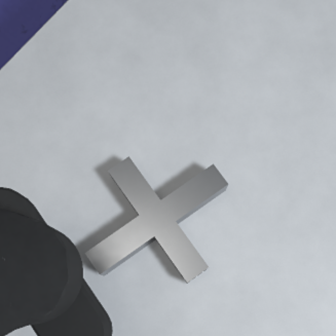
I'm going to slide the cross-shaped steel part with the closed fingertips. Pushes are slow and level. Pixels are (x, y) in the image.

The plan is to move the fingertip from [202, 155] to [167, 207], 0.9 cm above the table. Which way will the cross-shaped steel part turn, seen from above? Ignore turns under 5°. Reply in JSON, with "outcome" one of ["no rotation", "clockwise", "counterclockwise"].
{"outcome": "clockwise"}
